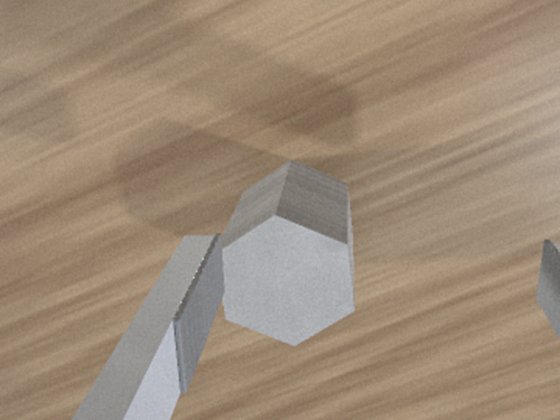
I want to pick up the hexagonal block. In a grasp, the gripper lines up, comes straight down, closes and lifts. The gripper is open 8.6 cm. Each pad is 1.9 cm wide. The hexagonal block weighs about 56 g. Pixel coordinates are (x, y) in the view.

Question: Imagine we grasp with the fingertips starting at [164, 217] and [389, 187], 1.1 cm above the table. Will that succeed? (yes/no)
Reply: yes
